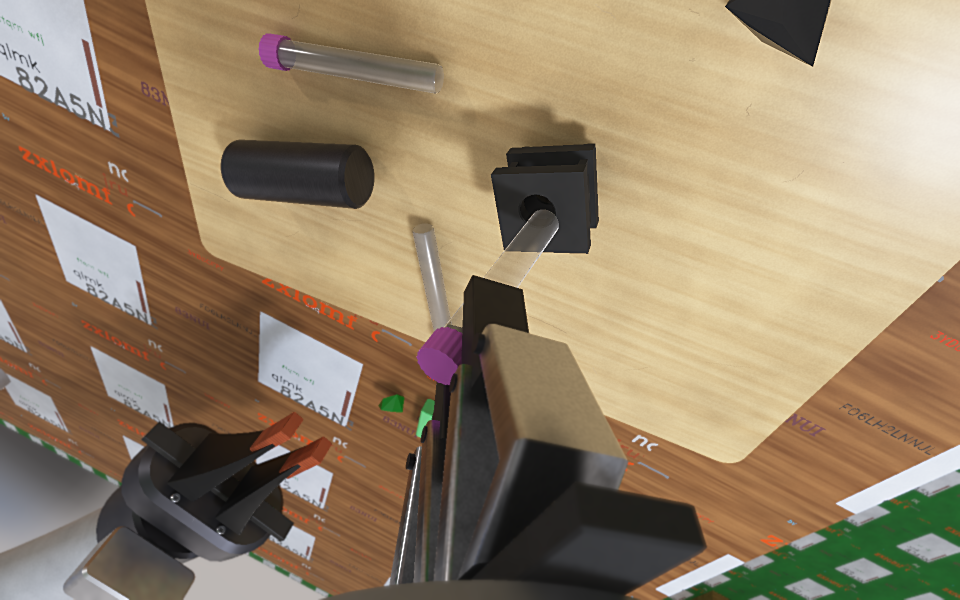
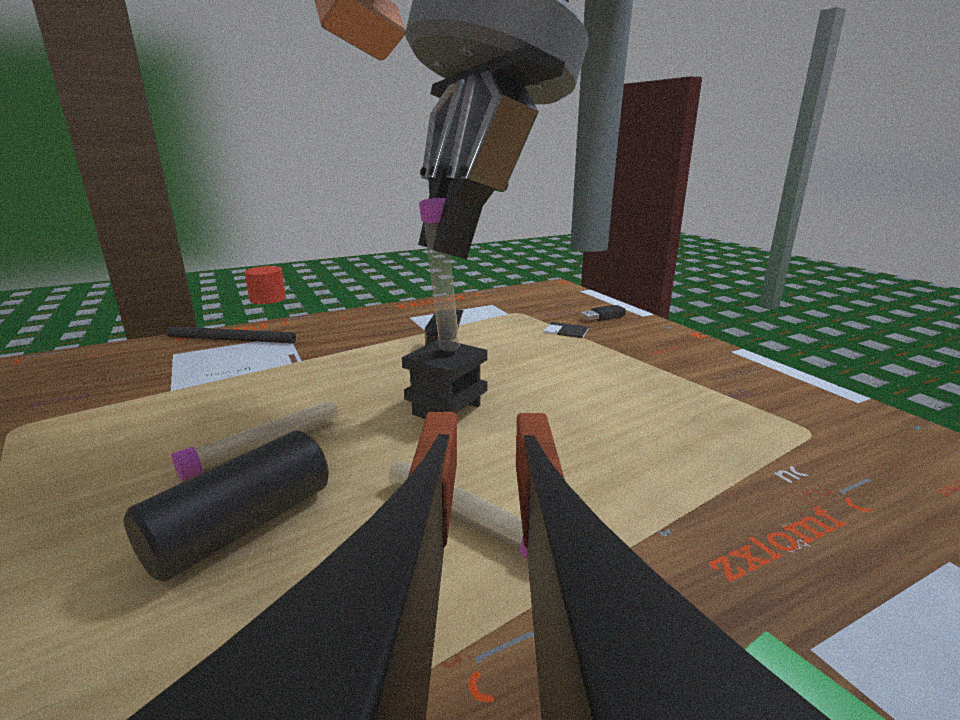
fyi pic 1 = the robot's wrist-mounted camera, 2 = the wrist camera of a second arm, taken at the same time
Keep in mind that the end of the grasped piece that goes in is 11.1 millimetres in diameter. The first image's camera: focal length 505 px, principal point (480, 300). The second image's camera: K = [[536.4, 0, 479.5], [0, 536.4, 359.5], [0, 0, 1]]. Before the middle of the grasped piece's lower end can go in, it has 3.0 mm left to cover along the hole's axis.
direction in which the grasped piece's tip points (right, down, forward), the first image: [0.45, -0.59, 0.67]
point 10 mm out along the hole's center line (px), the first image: (530, 224)
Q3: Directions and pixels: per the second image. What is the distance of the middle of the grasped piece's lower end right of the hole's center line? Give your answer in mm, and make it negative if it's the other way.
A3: 4
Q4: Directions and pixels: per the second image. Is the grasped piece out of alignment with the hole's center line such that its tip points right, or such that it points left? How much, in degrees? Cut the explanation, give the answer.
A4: right, 4°
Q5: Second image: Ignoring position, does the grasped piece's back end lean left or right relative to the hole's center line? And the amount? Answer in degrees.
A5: left, 4°
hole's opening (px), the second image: (441, 353)
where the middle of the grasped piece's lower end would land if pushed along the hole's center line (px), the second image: (449, 352)
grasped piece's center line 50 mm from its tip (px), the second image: (440, 262)
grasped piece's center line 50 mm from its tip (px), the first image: (488, 299)
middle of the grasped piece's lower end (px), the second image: (449, 347)
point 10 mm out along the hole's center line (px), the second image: (441, 336)
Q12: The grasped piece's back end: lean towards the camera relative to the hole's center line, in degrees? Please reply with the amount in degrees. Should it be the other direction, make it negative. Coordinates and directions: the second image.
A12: 6
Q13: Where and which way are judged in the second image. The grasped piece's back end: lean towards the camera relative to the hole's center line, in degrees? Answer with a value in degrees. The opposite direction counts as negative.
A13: 6
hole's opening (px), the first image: (536, 211)
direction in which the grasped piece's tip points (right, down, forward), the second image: [0.07, 0.87, 0.49]
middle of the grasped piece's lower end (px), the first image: (545, 221)
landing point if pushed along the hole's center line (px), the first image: (547, 217)
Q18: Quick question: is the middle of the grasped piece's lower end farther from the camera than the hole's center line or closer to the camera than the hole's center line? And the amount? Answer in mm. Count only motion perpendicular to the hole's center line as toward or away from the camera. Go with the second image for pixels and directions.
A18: farther, 2 mm
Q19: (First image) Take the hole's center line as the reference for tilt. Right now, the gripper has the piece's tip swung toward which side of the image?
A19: Right
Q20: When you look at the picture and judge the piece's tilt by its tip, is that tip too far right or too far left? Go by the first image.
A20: The tip is too far right.
